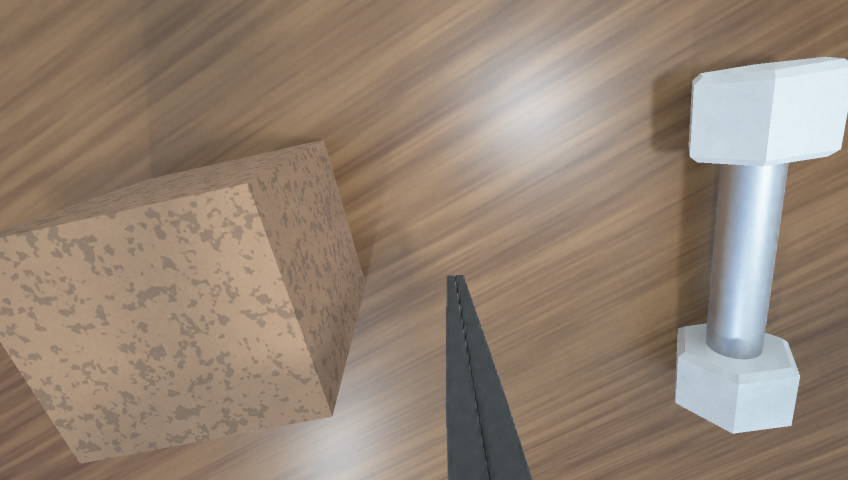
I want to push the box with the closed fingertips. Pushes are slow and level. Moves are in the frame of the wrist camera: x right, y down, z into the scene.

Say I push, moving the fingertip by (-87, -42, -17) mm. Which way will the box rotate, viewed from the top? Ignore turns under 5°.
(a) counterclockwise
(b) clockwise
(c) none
a

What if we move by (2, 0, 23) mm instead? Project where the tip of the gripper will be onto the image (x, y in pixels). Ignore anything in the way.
(455, 283)

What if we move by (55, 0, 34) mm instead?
(565, 281)
